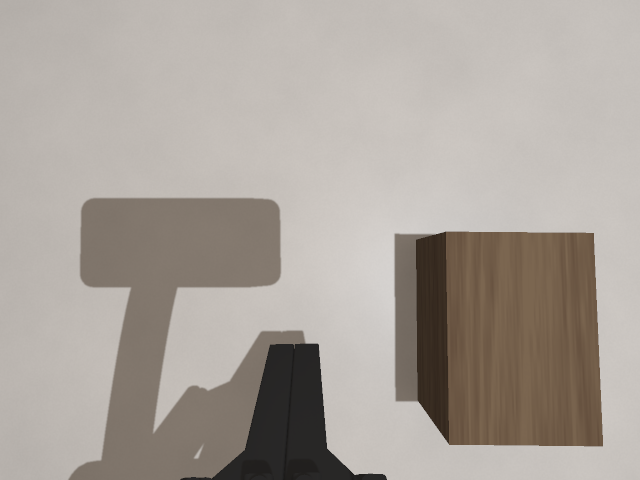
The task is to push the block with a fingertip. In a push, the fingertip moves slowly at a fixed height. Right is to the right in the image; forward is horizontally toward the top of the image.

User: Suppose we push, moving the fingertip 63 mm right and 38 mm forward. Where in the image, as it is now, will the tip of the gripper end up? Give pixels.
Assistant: (468, 250)

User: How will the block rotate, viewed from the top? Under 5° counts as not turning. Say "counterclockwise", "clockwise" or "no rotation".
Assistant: clockwise
